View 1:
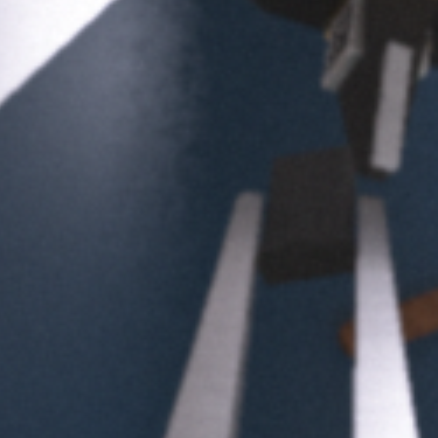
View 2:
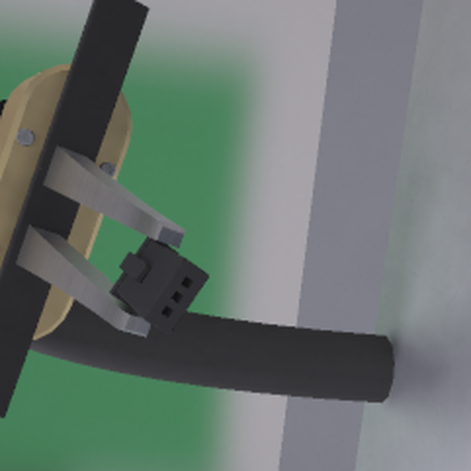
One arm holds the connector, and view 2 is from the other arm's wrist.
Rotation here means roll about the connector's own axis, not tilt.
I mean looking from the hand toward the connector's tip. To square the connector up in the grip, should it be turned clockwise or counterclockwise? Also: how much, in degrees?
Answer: Clockwise, 15°

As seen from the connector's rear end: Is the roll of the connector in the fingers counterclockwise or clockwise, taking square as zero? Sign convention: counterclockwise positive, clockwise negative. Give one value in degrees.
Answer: 15
